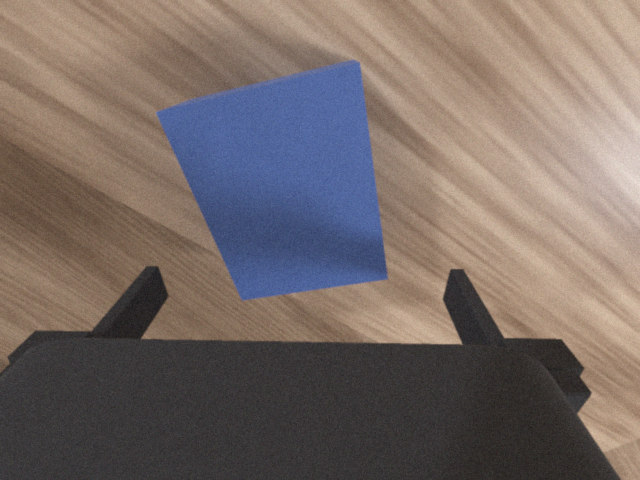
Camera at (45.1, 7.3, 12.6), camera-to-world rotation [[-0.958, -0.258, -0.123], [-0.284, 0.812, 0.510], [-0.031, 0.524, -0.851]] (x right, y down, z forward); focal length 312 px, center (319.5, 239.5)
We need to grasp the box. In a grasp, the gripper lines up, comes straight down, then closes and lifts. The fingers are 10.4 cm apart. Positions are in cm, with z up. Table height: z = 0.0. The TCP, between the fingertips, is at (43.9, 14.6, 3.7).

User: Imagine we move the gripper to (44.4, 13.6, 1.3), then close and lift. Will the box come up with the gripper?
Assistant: Yes.
